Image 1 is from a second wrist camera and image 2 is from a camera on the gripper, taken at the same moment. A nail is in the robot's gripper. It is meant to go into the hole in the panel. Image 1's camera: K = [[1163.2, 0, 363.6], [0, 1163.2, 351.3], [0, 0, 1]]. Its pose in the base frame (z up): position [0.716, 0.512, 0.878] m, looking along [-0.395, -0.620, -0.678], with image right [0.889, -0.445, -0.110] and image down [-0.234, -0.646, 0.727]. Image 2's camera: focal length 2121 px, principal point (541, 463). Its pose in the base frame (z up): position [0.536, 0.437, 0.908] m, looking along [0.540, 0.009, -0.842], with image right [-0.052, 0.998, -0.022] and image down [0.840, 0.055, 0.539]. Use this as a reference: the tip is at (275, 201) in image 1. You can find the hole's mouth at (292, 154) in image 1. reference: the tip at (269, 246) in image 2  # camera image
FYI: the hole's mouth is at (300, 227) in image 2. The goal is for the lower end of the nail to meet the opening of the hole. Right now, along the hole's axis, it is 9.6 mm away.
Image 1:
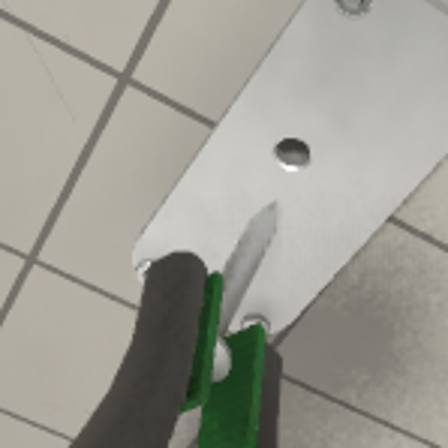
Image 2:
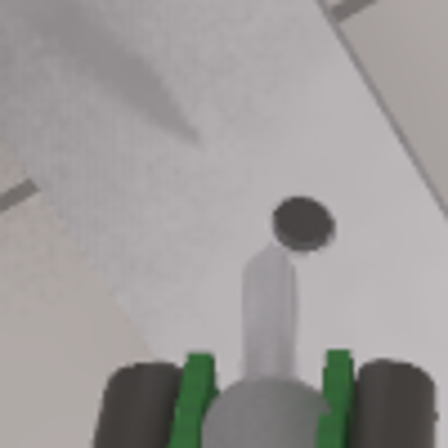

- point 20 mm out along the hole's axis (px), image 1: (273, 229)
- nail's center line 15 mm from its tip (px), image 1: (248, 253)
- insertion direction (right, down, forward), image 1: [0.11, -0.73, 0.68]
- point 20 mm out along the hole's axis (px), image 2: (275, 323)
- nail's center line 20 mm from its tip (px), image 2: (270, 333)
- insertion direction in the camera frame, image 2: [0.02, -0.54, 0.84]
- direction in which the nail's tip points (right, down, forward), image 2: [-0.11, -0.47, 0.87]
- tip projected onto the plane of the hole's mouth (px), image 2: (282, 202)
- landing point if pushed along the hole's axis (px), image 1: (284, 166)
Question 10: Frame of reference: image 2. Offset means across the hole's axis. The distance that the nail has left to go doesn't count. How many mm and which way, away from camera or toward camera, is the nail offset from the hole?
2 mm toward the camera.
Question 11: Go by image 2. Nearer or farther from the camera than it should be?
nearer
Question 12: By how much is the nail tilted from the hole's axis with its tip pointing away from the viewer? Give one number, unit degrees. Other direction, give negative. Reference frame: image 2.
+6
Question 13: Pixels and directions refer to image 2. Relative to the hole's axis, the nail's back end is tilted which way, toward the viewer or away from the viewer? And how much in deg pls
6° toward
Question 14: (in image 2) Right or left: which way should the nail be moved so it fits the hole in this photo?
right
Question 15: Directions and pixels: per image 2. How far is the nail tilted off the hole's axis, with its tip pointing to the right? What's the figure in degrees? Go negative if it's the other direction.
-6
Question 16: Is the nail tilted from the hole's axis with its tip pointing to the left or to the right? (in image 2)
left
